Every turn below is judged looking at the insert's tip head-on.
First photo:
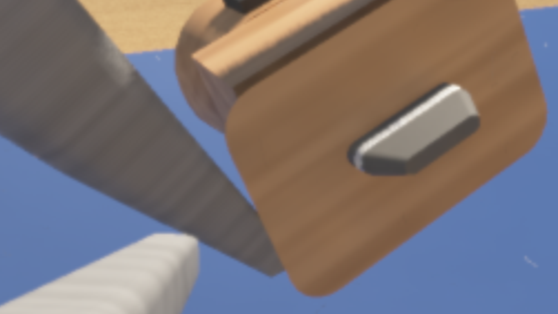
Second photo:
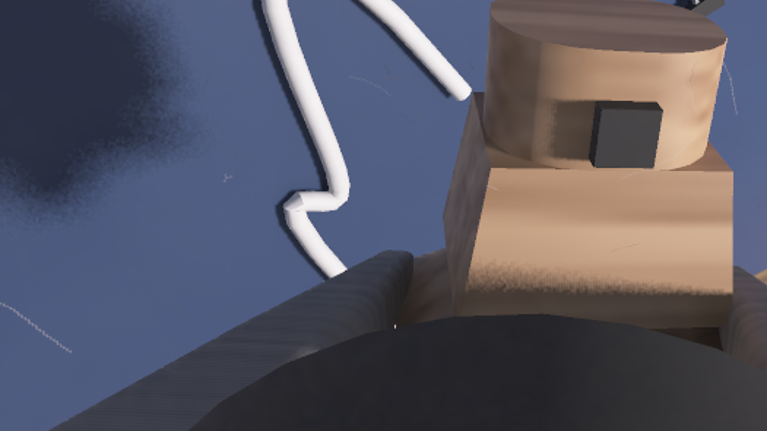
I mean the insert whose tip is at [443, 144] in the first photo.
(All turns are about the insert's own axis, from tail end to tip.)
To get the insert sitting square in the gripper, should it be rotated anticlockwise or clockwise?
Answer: anticlockwise

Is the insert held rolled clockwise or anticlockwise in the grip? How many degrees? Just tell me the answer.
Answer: 12° clockwise

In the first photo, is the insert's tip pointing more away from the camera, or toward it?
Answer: toward
